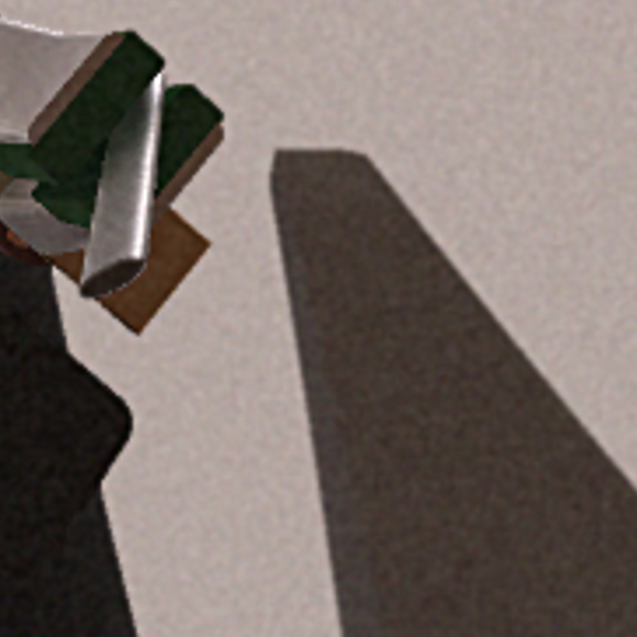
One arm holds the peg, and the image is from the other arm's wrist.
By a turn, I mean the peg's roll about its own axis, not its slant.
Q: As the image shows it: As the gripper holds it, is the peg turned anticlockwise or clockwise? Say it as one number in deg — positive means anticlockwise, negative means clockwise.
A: -15
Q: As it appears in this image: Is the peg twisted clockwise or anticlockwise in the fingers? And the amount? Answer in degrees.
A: 15° clockwise
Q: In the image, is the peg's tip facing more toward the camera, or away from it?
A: Toward
